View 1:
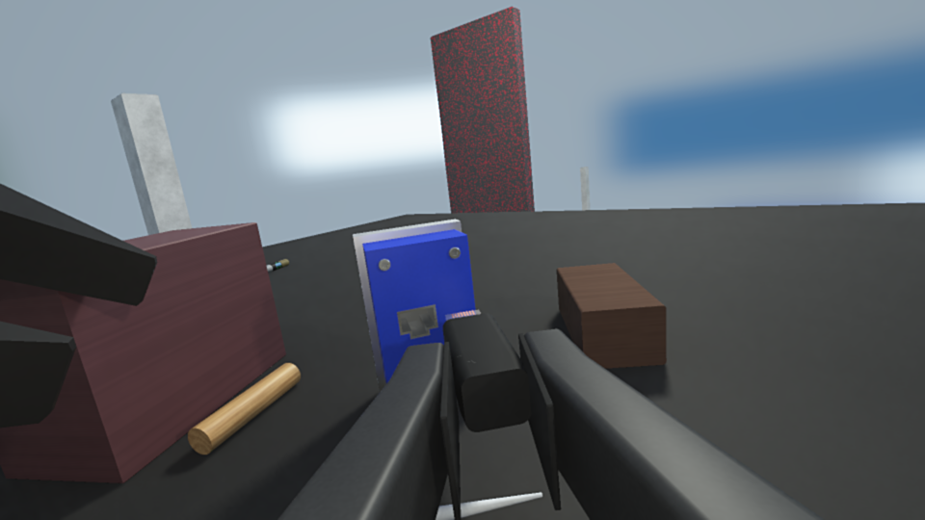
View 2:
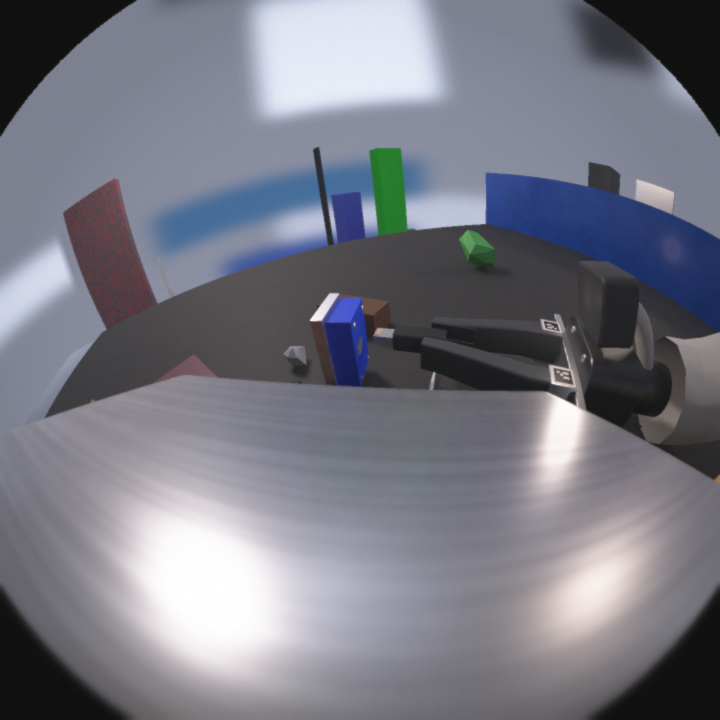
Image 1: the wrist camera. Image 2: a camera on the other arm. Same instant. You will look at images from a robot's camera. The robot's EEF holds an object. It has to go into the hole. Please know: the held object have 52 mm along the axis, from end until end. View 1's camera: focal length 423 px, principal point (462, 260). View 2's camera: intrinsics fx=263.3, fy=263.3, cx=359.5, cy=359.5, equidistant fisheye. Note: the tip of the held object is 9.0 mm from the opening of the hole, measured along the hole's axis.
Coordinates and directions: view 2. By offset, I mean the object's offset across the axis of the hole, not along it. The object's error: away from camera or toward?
Away from the camera.
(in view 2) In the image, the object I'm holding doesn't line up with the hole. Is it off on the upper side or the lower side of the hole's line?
upper
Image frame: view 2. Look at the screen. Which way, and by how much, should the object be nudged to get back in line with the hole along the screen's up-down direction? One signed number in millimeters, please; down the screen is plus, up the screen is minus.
+7.5 mm
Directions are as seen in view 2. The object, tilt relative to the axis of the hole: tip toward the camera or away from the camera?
Away
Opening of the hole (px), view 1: (417, 319)
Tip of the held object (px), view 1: (463, 321)
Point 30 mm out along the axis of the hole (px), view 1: (436, 353)
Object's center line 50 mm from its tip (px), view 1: (495, 396)
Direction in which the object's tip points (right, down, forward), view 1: [-0.14, -0.20, 0.97]
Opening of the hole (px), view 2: (360, 345)
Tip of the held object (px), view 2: (375, 335)
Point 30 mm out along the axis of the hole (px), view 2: (402, 346)
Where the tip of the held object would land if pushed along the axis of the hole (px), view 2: (363, 335)
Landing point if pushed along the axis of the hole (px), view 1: (456, 313)
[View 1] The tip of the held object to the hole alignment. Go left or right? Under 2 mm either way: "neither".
Left
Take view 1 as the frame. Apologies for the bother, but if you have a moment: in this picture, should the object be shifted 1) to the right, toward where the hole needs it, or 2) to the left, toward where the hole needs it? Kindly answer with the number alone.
2
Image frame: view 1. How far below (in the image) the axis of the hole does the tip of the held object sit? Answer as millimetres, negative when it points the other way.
-1.2
